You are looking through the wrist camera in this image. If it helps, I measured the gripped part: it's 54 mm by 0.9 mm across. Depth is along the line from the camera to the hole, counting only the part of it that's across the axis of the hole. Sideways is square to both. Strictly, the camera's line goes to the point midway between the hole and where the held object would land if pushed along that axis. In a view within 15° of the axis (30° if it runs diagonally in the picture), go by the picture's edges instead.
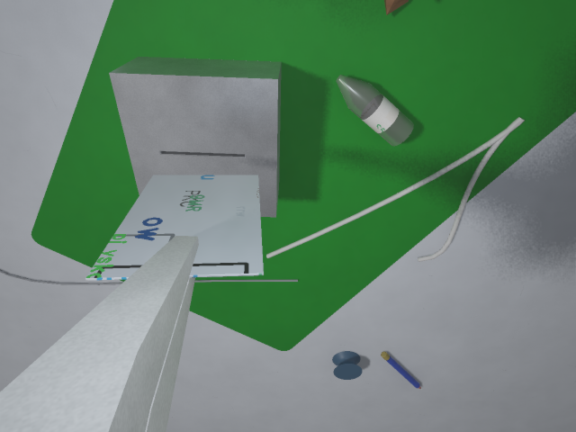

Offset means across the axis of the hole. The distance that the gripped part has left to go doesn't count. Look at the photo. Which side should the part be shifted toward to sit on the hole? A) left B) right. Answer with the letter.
A

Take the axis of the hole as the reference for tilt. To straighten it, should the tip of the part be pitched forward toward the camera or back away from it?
The tip should be pitched forward toward the camera.

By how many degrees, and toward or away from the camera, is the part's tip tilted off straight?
9 degrees, away from the camera.

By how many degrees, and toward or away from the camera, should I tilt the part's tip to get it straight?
9 degrees, toward the camera.

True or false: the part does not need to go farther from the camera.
False

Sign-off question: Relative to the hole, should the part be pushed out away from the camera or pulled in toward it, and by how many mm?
Out away from the camera, 16.2 mm

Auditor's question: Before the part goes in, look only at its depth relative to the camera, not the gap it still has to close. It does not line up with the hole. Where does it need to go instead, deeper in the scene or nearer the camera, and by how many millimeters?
Deeper in the scene, 16.2 mm

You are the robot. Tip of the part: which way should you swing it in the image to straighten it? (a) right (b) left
a

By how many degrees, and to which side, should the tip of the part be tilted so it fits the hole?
2° to the right
